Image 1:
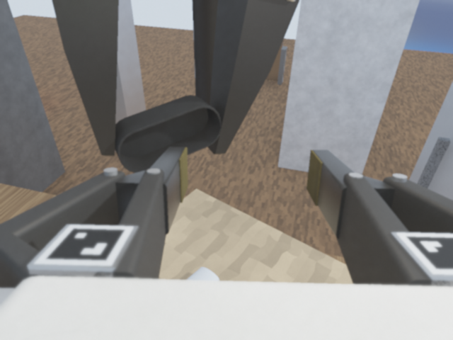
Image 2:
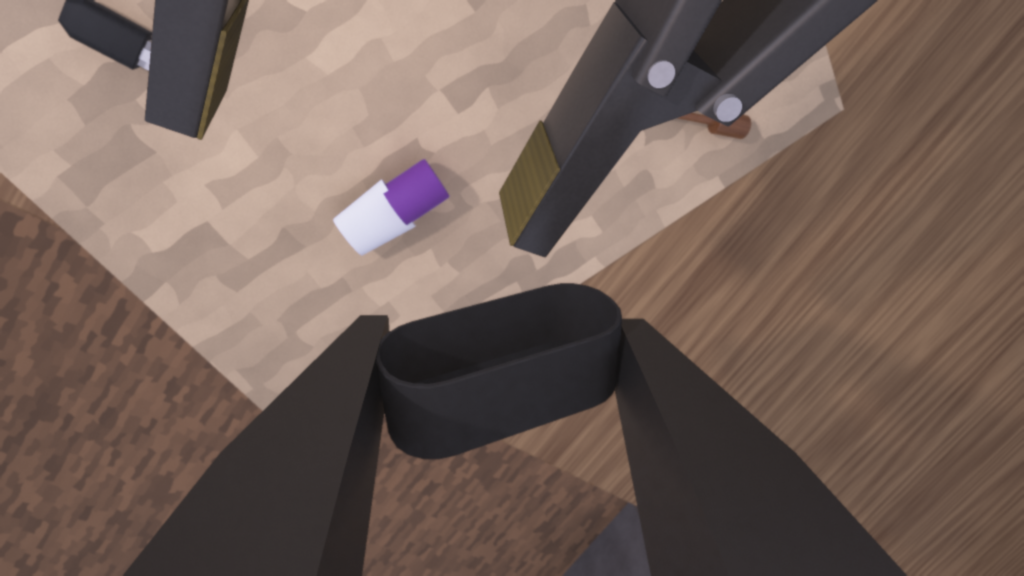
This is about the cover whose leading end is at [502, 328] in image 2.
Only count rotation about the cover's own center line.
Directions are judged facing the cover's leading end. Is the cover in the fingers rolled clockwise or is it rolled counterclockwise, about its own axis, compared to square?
counterclockwise
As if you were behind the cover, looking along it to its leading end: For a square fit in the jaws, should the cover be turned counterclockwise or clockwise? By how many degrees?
22 degrees counterclockwise
